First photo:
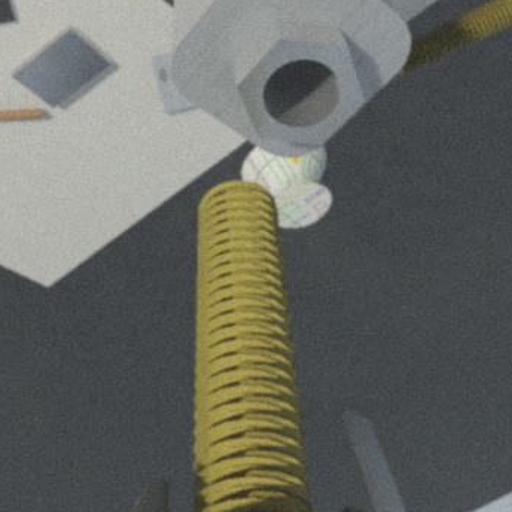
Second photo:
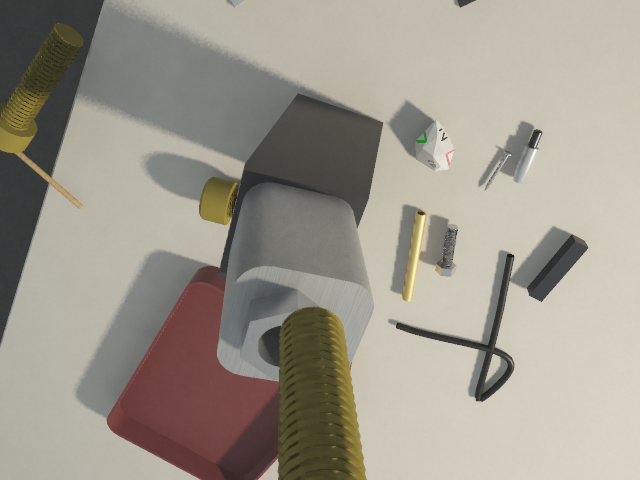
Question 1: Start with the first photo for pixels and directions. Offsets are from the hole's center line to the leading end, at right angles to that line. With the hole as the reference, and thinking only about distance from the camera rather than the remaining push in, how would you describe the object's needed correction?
Closer to the camera

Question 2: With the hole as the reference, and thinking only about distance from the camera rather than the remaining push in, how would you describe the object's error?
Further from the camera than the target

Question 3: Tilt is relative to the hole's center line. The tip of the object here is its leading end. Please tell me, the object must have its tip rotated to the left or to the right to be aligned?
To the left.

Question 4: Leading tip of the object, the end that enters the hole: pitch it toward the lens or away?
Away

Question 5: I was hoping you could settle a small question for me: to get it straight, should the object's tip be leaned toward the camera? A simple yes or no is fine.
No

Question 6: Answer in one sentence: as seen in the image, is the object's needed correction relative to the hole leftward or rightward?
Its needed correction is rightward.

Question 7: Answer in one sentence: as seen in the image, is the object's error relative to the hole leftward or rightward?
Its error is leftward.

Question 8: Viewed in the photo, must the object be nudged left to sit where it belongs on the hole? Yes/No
No
